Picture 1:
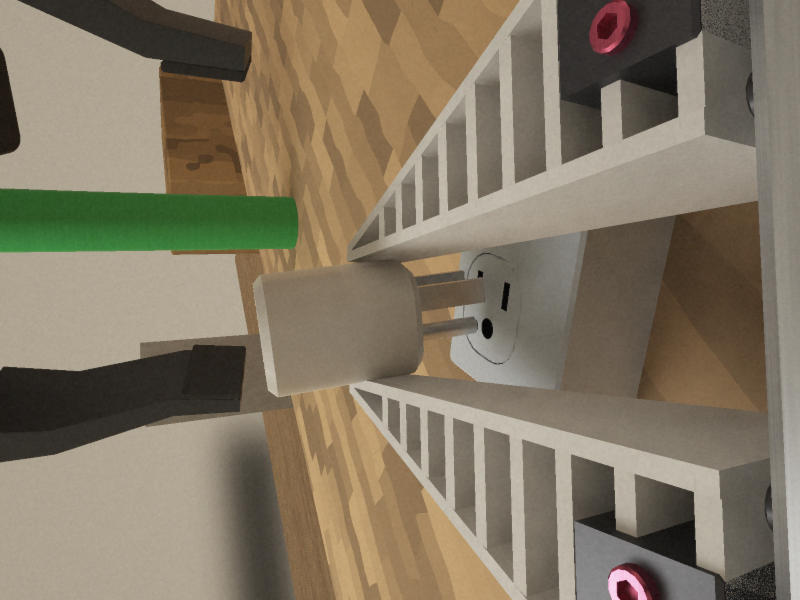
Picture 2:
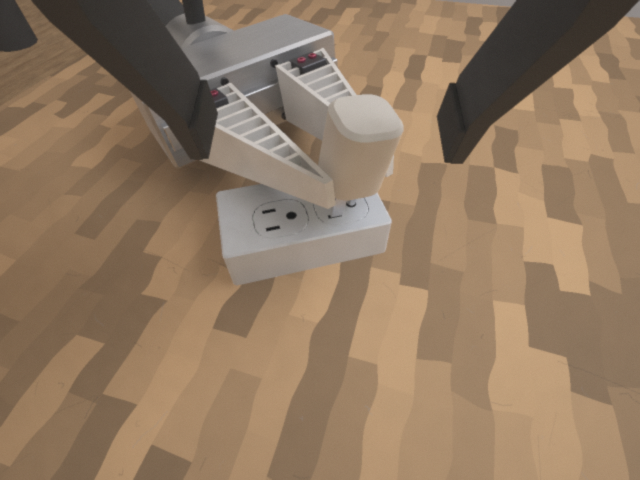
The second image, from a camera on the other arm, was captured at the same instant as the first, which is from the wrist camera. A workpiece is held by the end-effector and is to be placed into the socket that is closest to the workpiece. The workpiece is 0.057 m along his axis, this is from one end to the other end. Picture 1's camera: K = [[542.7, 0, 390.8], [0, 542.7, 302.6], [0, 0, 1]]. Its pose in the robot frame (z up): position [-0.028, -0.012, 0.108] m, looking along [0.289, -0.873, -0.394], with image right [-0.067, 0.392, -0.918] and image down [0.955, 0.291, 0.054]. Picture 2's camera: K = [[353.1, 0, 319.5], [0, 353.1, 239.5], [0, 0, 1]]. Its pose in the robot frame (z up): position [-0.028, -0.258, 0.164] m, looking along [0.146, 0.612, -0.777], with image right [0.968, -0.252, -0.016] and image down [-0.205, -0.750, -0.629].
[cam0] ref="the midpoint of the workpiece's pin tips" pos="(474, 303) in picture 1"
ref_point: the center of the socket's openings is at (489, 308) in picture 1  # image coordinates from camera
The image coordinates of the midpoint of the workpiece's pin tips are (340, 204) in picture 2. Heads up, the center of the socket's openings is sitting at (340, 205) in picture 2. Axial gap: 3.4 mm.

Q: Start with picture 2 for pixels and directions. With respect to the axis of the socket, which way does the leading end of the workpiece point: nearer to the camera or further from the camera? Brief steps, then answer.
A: If it were straight, the workpiece would be seen about 45° from end-on
It's seen about 41° from end-on
Its tail end leans 45 - 41 = 4° nearer to the camera, so its leading end points further from the camera
=> Further
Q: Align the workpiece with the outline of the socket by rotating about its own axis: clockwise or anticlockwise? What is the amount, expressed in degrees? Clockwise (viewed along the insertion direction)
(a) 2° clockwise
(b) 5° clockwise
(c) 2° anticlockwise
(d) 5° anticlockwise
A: b
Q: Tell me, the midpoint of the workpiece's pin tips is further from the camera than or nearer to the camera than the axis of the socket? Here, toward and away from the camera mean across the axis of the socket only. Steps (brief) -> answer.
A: Picture 2: leading end at (340, 204), socket at (340, 205)
Picture 1: leading end at (474, 303), socket at (489, 308)
Let g be the gap along the axis, d the offset away from picture 2's camera, and s the offset to the right in picture 2
s ≈ 0.0 mm
In picture 2 it looks 0.6 mm out along the axis: 0.7 g + 0.71 d = 0.6
In picture 1 it looks 4.0 mm out along the axis: 0.83 g - 0.43 d + 0.34 s = 4.0
Solving: g = 3.5 mm, d = -2.6 mm
=> Nearer
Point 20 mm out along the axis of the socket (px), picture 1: (423, 312)
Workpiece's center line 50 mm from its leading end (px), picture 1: (289, 331)
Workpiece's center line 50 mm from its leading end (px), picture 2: (362, 127)
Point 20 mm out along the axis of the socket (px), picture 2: (341, 177)
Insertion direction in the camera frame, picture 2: [0.02, 0.63, 0.78]
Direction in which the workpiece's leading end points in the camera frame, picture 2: [-0.14, 0.55, 0.82]
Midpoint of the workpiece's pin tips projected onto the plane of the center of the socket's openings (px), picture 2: (340, 209)
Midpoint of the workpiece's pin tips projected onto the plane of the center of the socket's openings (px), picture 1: (485, 303)
